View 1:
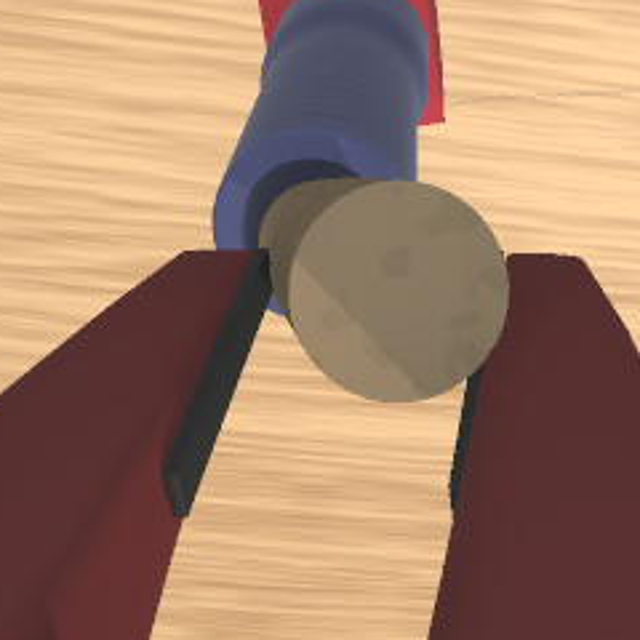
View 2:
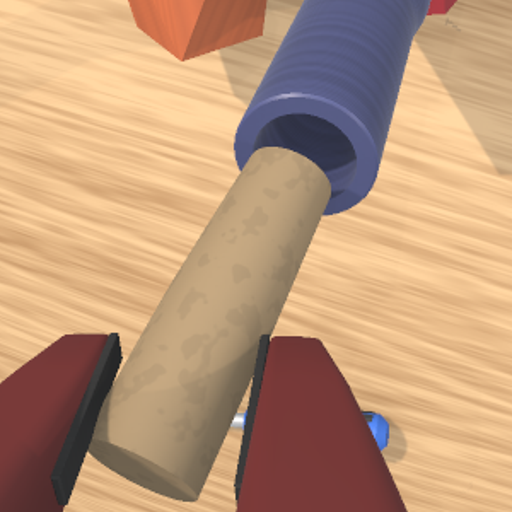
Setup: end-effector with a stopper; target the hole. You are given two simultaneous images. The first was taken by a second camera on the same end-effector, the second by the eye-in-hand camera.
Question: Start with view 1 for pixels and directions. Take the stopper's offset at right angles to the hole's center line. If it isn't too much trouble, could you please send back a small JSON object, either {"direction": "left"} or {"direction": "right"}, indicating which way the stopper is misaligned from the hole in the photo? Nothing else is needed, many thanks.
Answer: {"direction": "right"}
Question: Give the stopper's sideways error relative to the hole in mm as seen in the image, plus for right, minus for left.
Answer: +1.0 mm
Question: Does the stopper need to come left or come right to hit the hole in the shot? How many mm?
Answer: Left, 1.0 mm
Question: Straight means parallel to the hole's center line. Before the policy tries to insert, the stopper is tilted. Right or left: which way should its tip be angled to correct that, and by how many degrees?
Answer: Right, 7 degrees
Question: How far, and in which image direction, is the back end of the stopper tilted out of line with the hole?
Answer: 7° to the right
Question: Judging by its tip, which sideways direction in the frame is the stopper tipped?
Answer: Left
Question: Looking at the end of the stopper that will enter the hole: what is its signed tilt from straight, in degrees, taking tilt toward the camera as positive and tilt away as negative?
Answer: -19°
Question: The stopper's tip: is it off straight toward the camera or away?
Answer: Away, by 19°.
